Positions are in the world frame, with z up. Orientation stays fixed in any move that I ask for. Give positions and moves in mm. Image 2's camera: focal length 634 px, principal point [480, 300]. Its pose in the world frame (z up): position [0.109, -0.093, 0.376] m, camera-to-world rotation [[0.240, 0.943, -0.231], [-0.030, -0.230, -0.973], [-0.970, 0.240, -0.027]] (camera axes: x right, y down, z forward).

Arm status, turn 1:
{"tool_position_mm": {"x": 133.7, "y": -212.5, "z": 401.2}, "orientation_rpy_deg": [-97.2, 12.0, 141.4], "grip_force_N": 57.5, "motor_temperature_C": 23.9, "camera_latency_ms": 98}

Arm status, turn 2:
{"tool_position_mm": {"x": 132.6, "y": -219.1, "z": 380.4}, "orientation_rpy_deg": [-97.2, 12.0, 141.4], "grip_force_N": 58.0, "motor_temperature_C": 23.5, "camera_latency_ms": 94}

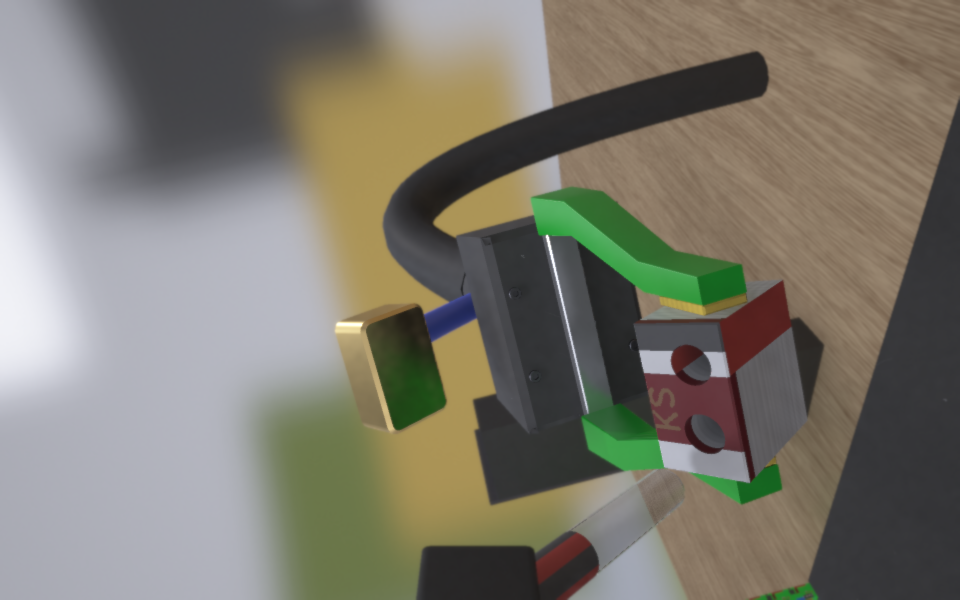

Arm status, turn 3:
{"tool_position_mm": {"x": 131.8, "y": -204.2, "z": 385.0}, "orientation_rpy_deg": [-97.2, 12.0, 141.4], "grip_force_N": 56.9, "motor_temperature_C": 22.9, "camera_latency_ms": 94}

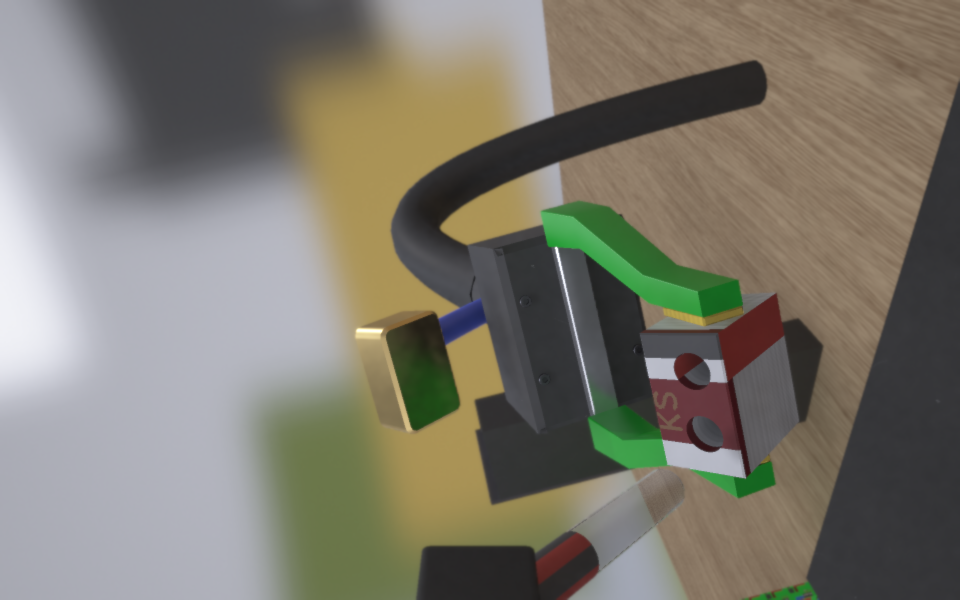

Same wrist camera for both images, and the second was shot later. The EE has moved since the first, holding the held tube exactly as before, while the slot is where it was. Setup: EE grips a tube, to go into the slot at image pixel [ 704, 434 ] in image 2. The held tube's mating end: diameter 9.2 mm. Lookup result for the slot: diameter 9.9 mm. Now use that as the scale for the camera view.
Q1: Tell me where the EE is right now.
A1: {"x": 131.8, "y": -204.2, "z": 385.0}
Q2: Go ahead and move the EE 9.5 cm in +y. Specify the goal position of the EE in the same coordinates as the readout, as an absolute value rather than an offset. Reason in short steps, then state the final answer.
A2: Now at {"x": 131.8, "y": -204.2, "z": 385.0}
Move by {"x": 0.0, "y": 95.0, "z": 0.0}
x: 131.8 + 0.0 = 131.8
y: -204.2 + 95.0 = -109.2
z: 385.0 + 0.0 = 385.0
=> {"x": 131.8, "y": -109.2, "z": 385.0}
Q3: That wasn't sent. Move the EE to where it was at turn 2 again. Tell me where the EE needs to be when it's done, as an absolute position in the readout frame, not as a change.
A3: {"x": 132.6, "y": -219.1, "z": 380.4}
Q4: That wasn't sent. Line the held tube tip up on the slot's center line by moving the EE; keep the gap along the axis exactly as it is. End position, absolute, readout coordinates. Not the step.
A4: {"x": 129.7, "y": -206.2, "z": 387.2}
